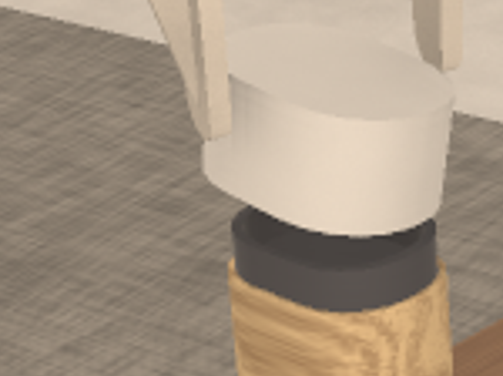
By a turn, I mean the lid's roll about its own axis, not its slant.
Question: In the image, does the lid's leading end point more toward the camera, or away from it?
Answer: away

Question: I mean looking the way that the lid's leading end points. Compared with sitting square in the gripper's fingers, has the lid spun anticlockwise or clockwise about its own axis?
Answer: anticlockwise
